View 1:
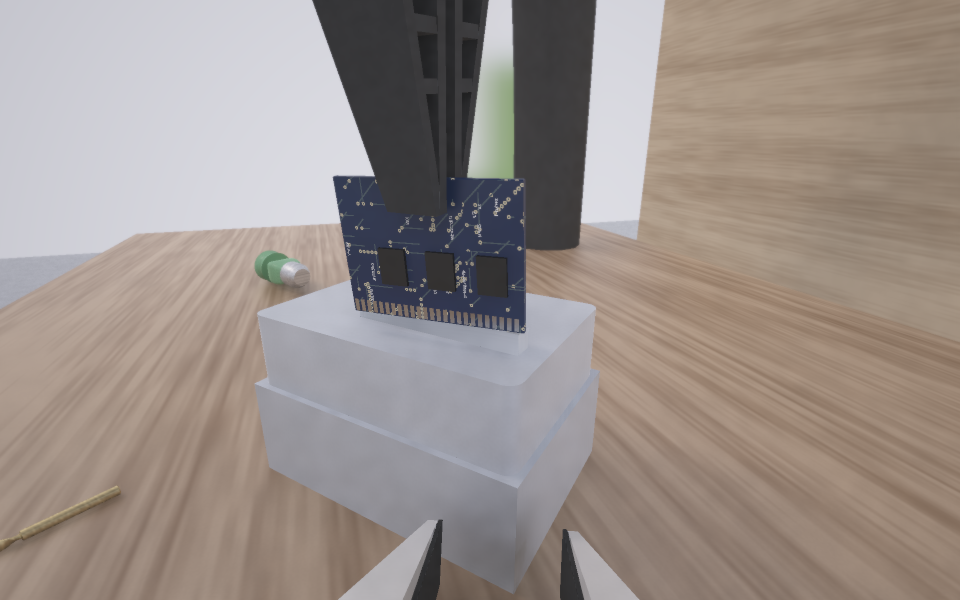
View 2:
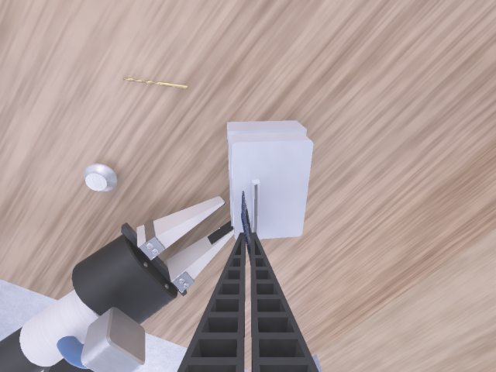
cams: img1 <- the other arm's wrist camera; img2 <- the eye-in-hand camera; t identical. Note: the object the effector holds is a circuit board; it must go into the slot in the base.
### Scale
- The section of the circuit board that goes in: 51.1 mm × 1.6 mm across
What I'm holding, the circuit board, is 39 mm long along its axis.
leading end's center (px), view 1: (435, 320)
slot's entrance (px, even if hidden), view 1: (436, 312)
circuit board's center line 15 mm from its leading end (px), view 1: (430, 269)
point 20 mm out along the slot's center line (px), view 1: (434, 244)
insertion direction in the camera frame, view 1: [0.00, 0.94, 0.33]
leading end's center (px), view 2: (247, 216)
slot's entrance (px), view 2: (255, 211)
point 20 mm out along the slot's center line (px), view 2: (258, 225)
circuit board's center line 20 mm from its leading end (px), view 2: (247, 231)
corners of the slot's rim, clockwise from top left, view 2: (254, 184), (257, 184), (256, 235), (253, 236)
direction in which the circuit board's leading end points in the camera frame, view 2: [0.00, -0.46, 0.89]
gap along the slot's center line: 0.6 mm
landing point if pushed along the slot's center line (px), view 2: (247, 216)
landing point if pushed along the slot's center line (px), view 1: (435, 322)
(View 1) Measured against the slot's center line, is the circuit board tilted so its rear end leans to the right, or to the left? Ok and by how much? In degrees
3° left
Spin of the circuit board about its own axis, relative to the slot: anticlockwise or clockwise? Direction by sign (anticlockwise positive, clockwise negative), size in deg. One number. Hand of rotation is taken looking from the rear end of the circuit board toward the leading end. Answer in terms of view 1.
9
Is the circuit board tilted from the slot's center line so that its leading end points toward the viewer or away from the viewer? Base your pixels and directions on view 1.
away
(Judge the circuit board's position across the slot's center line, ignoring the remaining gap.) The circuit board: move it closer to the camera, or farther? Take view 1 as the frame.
Farther
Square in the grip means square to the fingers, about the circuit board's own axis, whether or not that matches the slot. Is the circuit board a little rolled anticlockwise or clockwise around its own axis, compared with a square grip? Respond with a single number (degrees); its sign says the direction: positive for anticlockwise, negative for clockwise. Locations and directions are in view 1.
9
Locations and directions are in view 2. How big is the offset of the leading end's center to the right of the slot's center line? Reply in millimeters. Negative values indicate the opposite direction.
-7.4
